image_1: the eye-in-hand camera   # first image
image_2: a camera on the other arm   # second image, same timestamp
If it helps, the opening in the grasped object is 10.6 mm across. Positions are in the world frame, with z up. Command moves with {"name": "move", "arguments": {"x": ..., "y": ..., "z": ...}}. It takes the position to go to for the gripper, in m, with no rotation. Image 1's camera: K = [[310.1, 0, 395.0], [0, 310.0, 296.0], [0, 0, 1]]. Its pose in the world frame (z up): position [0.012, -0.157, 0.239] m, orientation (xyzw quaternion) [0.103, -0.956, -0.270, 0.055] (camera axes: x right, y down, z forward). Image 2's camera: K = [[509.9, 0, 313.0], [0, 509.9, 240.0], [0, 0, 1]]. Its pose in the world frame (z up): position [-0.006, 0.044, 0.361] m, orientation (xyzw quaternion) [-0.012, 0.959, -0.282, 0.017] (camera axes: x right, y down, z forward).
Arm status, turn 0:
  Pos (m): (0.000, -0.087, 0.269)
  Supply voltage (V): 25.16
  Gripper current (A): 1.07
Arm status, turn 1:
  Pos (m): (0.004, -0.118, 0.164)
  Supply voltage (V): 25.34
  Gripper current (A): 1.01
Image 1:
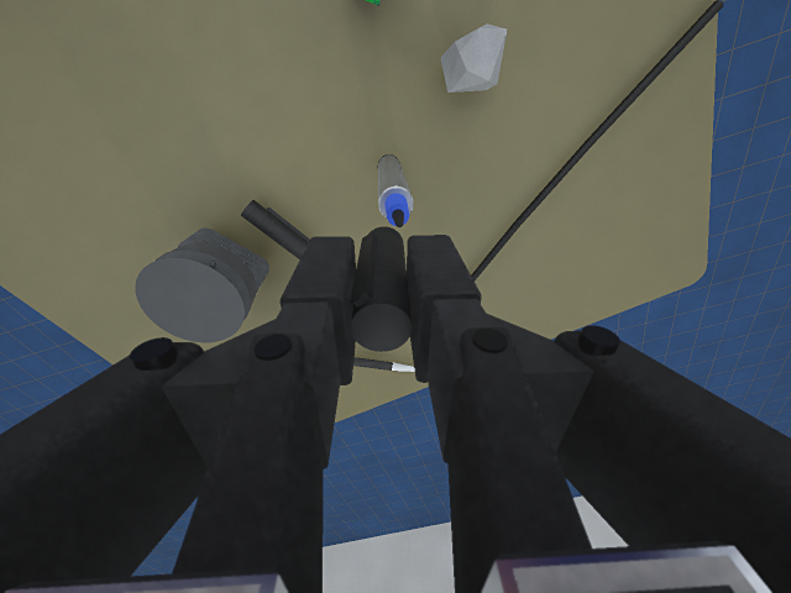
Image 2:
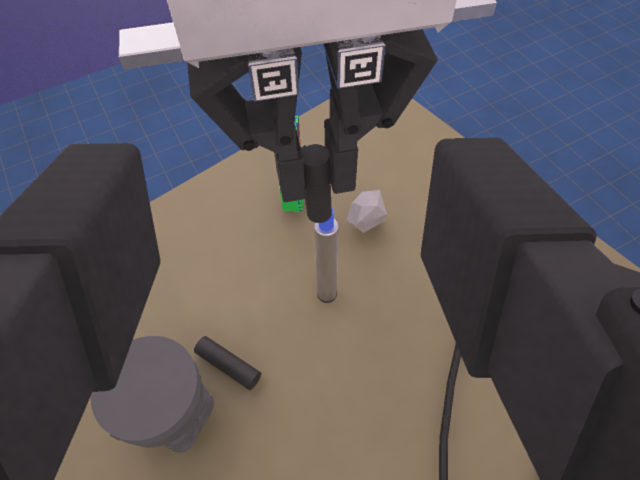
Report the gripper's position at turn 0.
(0.000, -0.087, 0.269)
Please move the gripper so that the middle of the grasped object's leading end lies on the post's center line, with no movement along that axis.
{"name": "move", "arguments": {"x": 0.001, "y": -0.126, "z": 0.164}}
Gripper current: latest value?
1.01 A
